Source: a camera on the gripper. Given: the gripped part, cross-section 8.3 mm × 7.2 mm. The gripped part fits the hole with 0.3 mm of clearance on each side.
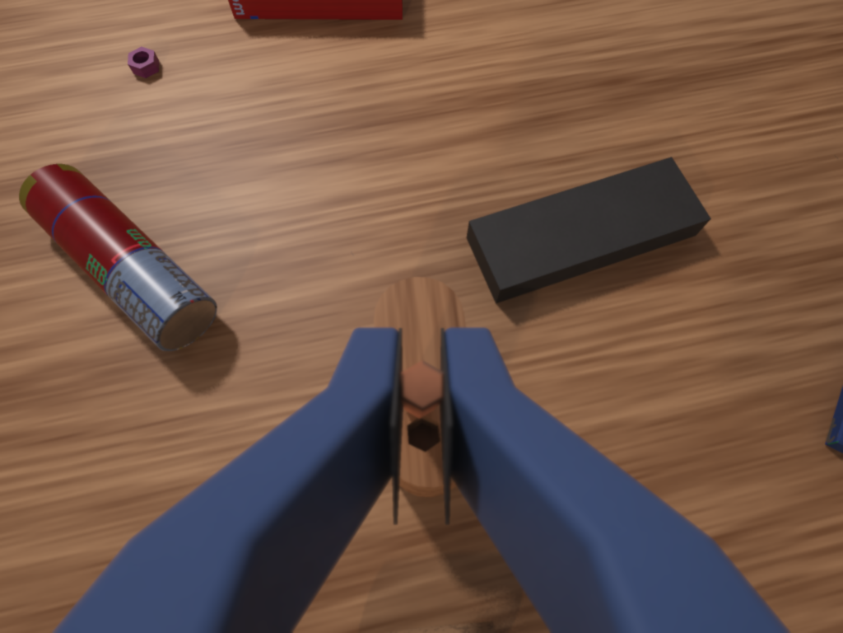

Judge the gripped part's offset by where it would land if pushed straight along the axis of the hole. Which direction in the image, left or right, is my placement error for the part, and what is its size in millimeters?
Left, 1.1 mm

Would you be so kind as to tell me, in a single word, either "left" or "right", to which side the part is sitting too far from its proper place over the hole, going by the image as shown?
left
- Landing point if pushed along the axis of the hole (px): x=419, y=402

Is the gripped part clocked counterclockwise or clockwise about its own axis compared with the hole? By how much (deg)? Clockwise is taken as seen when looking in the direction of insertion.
Clockwise, 5°

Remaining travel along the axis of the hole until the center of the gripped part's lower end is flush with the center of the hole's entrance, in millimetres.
Unclear from nearly end-on: roughly 0 to 13 mm. A look from the side would settle it.
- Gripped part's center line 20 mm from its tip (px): x=420, y=396

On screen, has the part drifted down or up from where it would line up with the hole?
Up

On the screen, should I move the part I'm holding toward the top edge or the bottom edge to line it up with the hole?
bottom

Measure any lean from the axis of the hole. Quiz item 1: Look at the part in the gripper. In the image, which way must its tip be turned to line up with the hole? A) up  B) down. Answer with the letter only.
B
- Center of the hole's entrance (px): x=423, y=433

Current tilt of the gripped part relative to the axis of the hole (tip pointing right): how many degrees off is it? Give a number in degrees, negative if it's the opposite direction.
0
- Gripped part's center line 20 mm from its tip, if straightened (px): x=419, y=379
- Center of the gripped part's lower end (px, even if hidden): x=419, y=401
